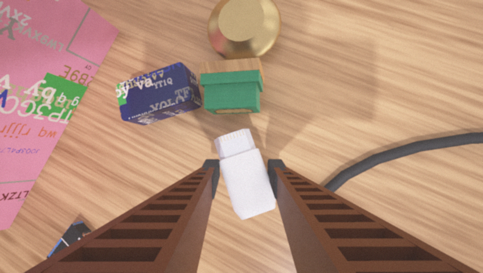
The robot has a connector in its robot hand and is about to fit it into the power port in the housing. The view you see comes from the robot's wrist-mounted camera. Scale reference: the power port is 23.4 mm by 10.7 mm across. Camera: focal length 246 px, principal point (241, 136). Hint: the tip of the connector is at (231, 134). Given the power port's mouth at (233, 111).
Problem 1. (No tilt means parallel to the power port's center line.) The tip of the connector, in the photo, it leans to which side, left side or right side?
left
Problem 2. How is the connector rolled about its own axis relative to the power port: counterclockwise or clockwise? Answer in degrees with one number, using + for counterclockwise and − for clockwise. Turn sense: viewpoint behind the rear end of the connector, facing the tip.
-10.9
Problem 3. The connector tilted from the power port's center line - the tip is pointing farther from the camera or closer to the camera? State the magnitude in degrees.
9.2° farther
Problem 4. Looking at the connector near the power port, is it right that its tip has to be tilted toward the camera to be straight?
Yes
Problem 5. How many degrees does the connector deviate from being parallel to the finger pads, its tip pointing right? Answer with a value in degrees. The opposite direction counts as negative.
-18.7
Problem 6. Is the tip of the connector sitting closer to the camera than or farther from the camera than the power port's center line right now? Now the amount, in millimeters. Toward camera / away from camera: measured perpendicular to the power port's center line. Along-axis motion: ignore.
Hard to tell from this view: somewhere between 11.0 mm closer and 2.0 mm farther. I'd look again from closer, or from another side.
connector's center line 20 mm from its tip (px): (241, 164)
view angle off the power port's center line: 78.5°
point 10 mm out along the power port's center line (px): (233, 126)
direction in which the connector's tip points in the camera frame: [-0.32, -0.92, 0.23]
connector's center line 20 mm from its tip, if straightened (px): (231, 166)
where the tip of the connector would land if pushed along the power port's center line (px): (231, 110)
